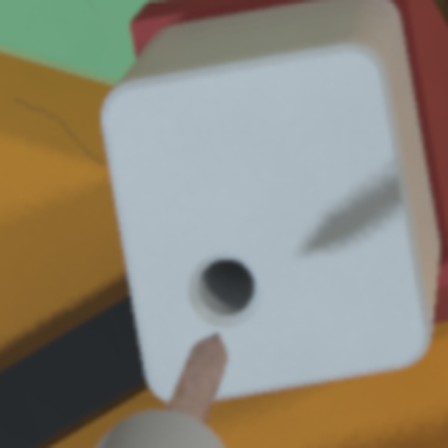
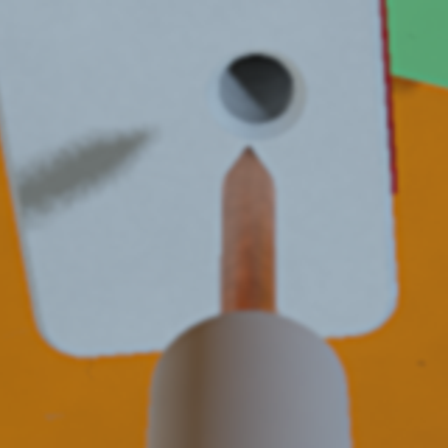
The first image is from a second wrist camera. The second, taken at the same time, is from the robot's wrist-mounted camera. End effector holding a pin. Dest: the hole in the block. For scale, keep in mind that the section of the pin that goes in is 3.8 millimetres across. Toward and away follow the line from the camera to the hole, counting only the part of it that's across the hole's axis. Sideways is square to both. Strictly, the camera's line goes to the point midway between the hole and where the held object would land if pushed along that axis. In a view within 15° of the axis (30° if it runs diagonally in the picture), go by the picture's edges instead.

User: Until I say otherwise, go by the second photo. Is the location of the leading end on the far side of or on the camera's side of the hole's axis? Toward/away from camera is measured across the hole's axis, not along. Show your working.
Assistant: The second photo: leading end at (248, 149), hole at (256, 94)
The first photo: leading end at (217, 335), hole at (225, 290)
Let g be the gap along the axis, d the offset away from the second photo's camera, and s the offset to the right in the second photo
s ≈ -0.6 mm
In the second photo it looks 3.9 mm out along the axis: 0.44 g + 0.9 d = 3.9
In the first photo it looks 4.2 mm out along the axis: 0.36 g - 0.84 d + 0.4 s = 4.2
Solving: g = 10.5 mm, d = -0.8 mm
Final answer: camera's side
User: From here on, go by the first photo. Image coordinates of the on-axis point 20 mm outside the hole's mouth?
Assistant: (196, 365)
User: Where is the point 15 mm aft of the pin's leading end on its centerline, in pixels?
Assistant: (193, 397)
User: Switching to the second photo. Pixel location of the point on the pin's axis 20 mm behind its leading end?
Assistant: (248, 291)
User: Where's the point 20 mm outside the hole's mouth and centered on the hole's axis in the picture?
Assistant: (256, 222)
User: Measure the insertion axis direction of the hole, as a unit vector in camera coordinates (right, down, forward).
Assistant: [-0.02, -0.63, 0.78]
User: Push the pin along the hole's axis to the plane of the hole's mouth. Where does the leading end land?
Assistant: (248, 84)
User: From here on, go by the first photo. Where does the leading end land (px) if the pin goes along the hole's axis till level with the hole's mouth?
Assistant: (231, 297)
